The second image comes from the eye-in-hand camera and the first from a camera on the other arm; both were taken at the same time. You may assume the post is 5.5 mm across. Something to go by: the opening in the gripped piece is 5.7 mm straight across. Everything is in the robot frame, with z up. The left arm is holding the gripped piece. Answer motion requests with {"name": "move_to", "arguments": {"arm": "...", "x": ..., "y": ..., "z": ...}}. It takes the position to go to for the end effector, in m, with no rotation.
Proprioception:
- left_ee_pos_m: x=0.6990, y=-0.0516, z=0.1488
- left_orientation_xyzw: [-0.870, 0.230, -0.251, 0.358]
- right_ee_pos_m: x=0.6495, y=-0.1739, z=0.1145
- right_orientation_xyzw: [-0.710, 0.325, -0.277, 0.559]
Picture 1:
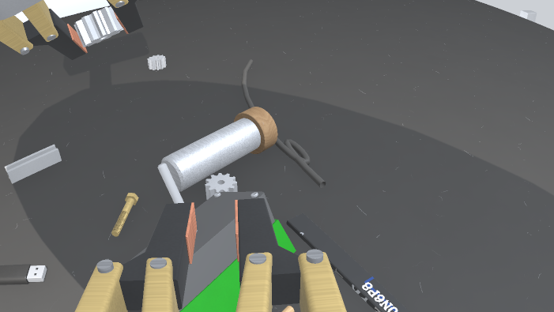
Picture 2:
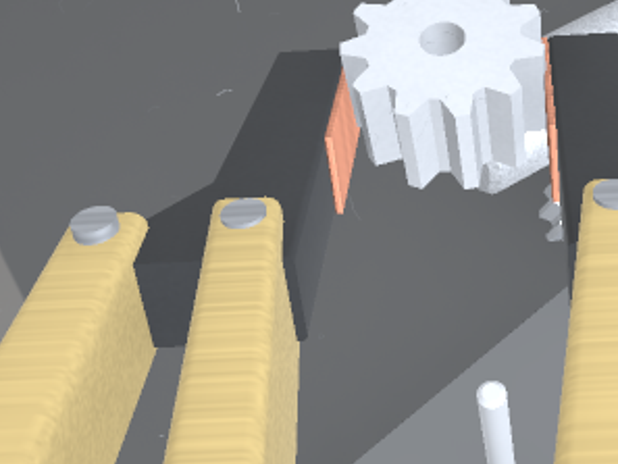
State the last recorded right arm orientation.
[-0.710, 0.325, -0.277, 0.559]
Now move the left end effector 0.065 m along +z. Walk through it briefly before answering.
Now at x=0.6990, y=-0.0516, z=0.1488
Move by x=0.0000, y=0.0000, z=0.0650
x: 0.6990 + 0.0000 = 0.6990
y: -0.0516 + 0.0000 = -0.0516
z: 0.1488 + 0.0650 = 0.2138
Answer: {"name": "move_to", "arguments": {"arm": "left", "x": 0.6990, "y": -0.0516, "z": 0.2138}}
